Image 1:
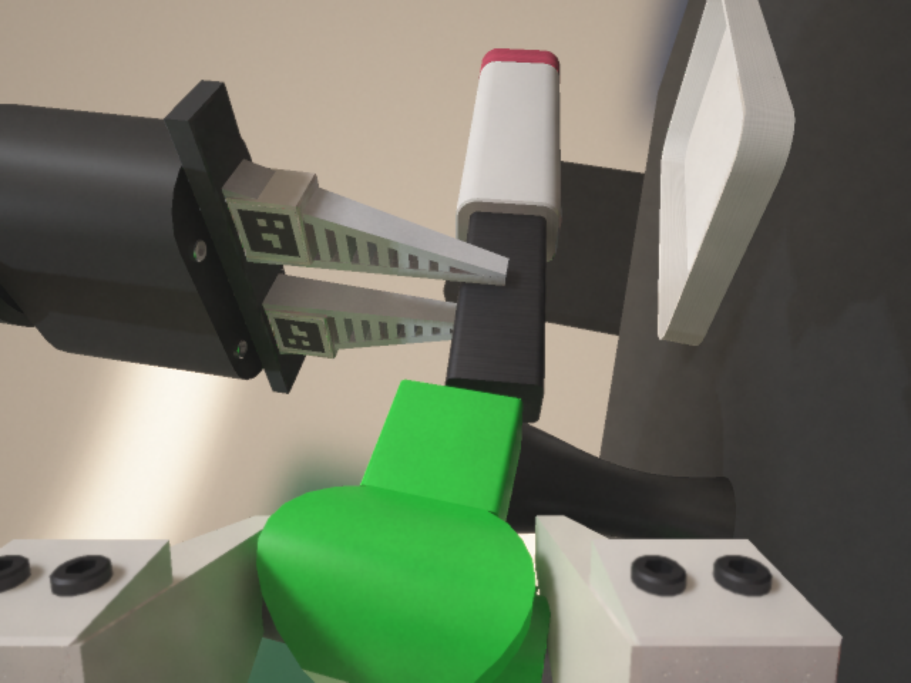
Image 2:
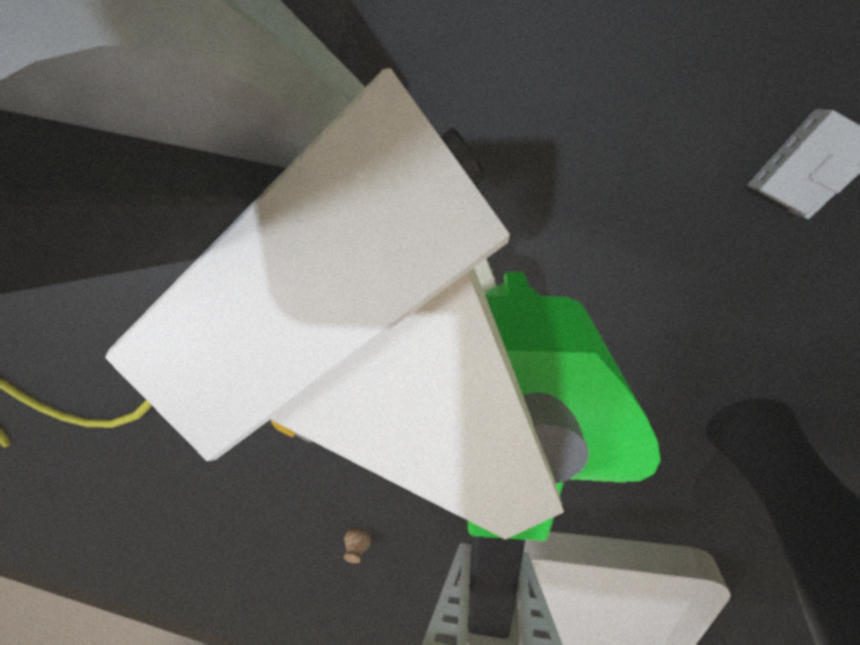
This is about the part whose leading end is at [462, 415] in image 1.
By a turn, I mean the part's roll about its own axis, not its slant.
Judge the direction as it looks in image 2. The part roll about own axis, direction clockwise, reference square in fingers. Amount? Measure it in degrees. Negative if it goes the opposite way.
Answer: -3
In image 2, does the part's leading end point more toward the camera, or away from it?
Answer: away
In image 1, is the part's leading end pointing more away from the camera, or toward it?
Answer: away
